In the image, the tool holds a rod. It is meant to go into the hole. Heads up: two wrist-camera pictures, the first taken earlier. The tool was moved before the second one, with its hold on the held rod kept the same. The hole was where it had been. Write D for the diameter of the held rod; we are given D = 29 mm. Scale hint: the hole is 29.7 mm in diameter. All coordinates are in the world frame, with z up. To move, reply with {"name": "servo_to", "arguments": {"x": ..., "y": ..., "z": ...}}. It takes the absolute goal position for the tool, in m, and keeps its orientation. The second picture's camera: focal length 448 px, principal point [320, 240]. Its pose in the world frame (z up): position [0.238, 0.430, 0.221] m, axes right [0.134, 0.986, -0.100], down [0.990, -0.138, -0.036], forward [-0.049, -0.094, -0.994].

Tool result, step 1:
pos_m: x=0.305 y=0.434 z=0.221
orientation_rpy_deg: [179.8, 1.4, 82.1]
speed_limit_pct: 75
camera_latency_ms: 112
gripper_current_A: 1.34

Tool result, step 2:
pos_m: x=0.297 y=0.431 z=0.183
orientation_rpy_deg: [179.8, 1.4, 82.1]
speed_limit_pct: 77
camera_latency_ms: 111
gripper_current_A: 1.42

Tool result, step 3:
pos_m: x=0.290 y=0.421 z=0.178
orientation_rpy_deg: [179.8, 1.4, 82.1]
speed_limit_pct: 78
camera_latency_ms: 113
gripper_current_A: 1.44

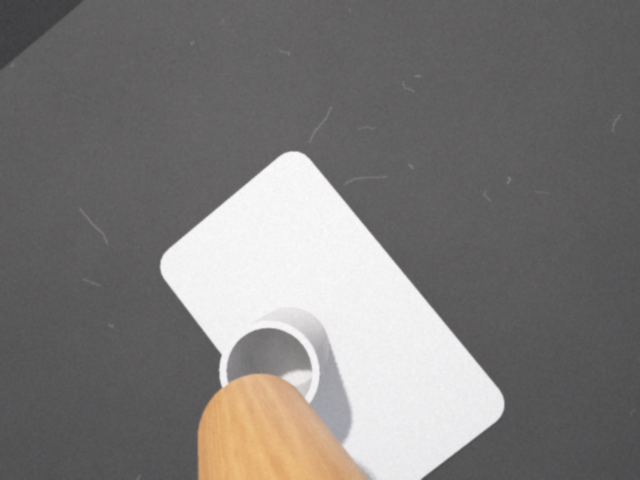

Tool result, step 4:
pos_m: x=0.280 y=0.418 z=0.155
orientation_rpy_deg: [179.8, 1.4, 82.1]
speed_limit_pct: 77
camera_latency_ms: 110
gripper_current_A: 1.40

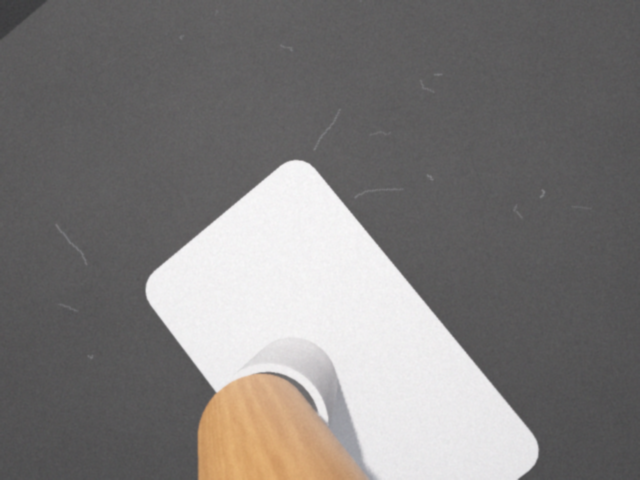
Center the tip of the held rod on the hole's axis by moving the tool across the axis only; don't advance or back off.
{"name": "servo_to", "arguments": {"x": 0.283, "y": 0.418, "z": 0.155}}
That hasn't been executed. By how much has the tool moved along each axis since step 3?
x=-0.010 y=-0.003 z=-0.023
